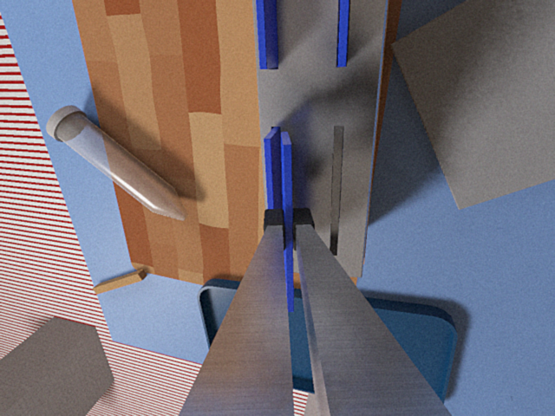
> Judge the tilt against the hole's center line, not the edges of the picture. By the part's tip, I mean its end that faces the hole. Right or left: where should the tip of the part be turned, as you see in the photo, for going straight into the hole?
right
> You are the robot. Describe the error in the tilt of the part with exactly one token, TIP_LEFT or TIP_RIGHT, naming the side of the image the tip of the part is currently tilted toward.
TIP_LEFT
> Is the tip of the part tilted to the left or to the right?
The tip is tilted to the left.
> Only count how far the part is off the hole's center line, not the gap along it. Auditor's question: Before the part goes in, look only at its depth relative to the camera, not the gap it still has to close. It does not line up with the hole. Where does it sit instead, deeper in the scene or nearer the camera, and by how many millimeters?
Deeper in the scene, 3.2 mm
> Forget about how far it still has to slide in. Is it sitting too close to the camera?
No
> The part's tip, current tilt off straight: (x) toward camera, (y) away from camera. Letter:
y
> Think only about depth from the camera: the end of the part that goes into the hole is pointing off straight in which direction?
Away from the camera
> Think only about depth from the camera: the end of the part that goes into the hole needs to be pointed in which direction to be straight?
Toward the camera
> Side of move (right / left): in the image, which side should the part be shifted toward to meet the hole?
Right
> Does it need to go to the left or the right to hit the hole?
right
